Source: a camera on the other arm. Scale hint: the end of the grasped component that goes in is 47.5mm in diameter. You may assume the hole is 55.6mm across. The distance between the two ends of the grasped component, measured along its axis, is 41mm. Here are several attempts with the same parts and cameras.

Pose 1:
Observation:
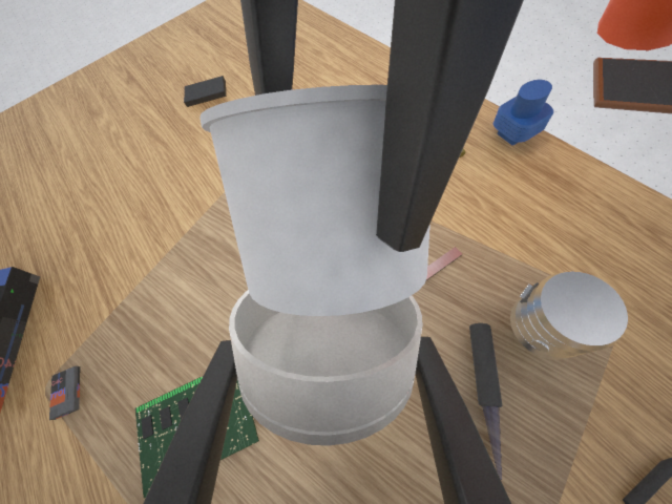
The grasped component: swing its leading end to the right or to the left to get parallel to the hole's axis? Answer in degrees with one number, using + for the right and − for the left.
-5.0

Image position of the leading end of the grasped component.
(337, 273)

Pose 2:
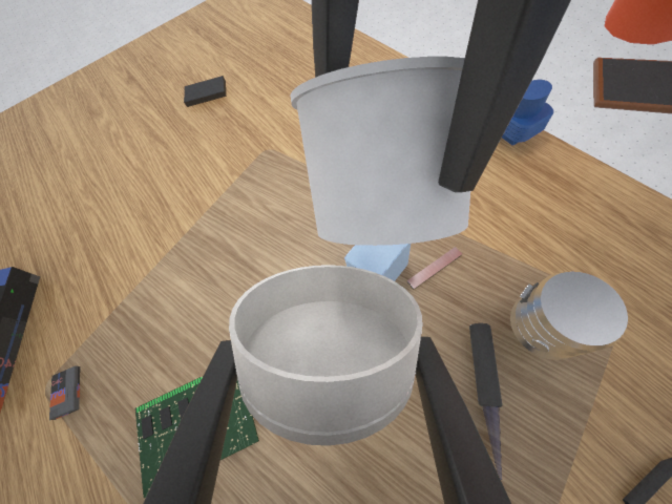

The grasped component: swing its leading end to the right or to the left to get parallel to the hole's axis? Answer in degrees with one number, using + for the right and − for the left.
-6.6

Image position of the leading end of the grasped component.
(389, 226)

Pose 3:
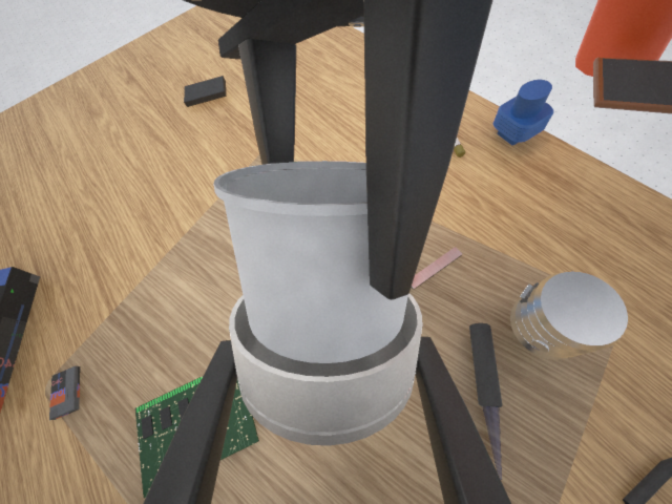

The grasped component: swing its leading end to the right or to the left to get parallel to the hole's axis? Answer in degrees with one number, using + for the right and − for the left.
0.0

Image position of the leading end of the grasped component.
(326, 307)
